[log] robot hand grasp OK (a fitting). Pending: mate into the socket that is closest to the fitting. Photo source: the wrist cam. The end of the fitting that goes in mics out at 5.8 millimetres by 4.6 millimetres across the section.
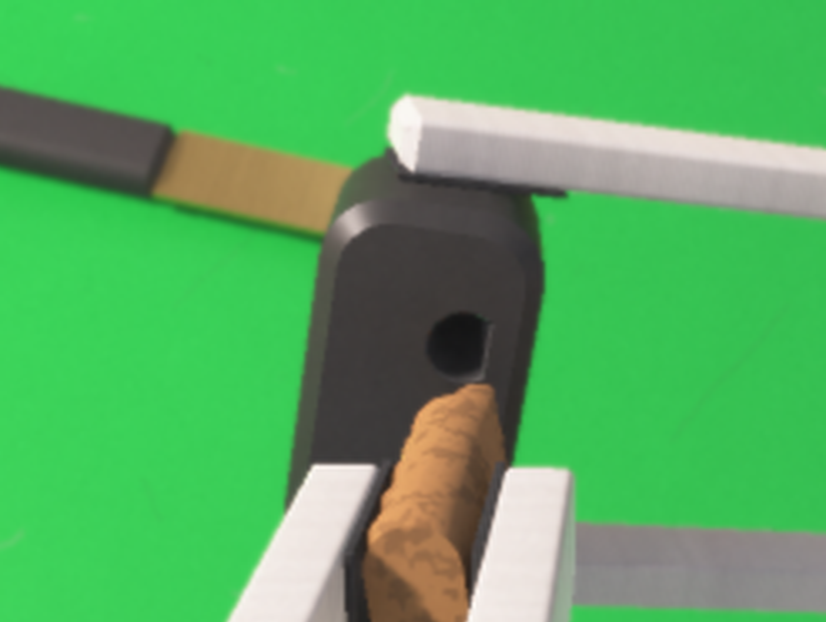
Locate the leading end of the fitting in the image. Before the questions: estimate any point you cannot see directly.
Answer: (479, 412)

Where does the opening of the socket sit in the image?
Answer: (463, 347)

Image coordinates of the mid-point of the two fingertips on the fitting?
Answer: (446, 521)

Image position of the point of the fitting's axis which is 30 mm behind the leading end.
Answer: (434, 555)

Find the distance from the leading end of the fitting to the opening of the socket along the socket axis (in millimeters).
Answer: 3 mm

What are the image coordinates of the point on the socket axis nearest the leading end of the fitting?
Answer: (463, 359)

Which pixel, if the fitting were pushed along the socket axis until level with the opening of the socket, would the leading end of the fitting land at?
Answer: (479, 400)

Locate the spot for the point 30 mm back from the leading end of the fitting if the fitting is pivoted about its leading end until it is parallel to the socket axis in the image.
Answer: (478, 564)

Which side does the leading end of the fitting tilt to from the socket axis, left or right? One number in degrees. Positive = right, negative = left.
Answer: 6

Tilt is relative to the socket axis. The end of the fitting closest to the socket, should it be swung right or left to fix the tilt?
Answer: It should be swung left.

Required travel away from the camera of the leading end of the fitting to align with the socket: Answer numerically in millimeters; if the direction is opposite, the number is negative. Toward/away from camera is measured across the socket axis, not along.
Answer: -5

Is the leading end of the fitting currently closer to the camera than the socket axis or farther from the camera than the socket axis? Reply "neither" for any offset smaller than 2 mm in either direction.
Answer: farther

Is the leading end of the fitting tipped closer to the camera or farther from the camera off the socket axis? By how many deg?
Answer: farther, 1°

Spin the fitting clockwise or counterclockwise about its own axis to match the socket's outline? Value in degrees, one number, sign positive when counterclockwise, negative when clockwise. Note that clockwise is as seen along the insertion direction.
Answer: -17

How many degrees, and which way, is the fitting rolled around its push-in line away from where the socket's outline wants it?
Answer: 17° counterclockwise.
